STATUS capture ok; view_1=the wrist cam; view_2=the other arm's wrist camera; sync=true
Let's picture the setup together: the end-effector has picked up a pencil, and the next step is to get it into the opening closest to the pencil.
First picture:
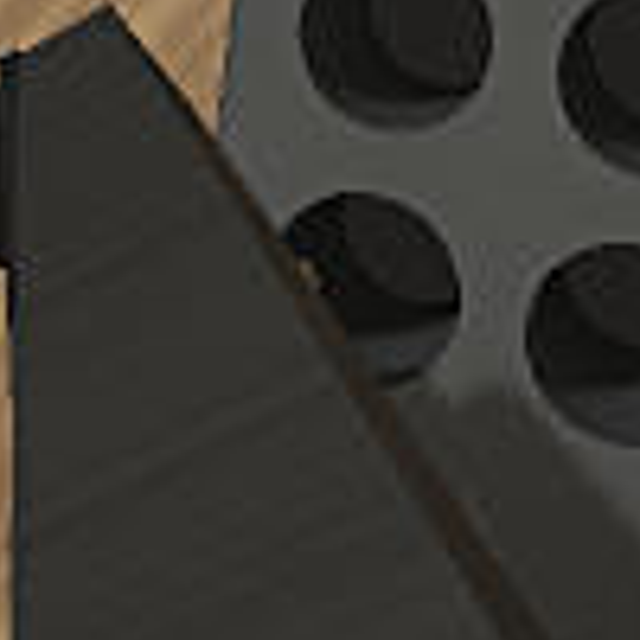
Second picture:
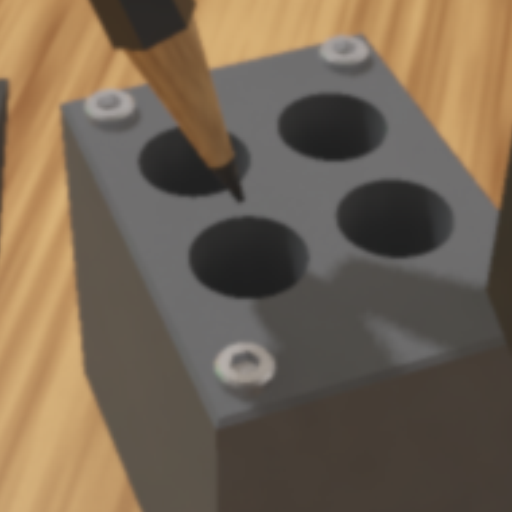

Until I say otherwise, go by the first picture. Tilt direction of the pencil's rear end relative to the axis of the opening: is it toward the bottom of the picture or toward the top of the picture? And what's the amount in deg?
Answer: Up, 17°
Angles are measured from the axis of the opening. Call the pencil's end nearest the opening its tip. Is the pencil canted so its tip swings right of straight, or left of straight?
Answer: Right
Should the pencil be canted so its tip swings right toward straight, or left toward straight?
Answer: Left
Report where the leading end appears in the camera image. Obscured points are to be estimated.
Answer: x=335, y=299
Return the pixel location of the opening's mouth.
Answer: x=362, y=290
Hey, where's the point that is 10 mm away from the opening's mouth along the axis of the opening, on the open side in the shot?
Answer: x=339, y=316
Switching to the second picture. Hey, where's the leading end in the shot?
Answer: x=241, y=200
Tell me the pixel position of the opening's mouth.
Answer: x=248, y=256
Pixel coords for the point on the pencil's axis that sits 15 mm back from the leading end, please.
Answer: x=190, y=97
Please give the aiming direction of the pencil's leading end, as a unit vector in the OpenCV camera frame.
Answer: [0.39, 0.81, 0.44]
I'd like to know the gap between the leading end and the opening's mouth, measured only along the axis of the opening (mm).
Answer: 8 mm
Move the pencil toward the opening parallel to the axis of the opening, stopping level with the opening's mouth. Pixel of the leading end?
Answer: x=241, y=253
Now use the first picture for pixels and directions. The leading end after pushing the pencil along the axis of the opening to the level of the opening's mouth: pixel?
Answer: x=354, y=278
